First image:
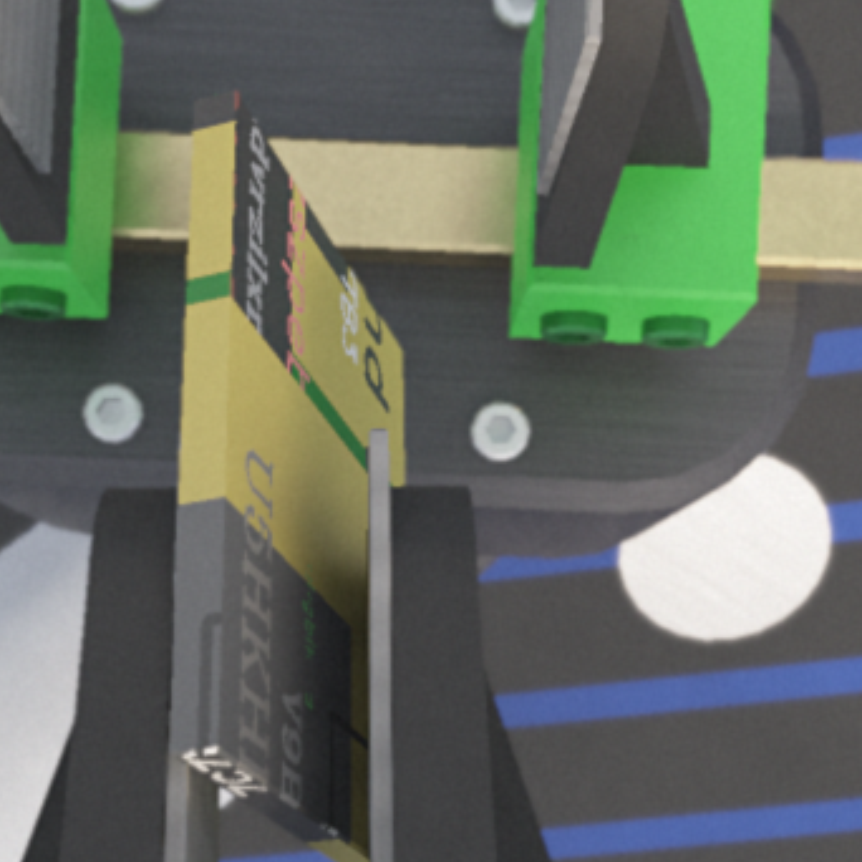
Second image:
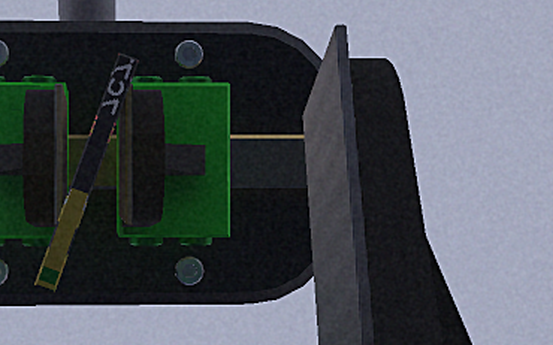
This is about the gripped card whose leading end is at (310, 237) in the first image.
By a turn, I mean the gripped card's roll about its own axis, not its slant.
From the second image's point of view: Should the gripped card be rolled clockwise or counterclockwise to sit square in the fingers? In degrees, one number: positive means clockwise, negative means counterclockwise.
-20
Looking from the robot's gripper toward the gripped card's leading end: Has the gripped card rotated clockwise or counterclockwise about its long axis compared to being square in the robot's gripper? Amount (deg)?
20° counterclockwise
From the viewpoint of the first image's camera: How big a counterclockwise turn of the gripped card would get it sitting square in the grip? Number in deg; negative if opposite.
-20
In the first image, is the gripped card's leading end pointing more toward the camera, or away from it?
away
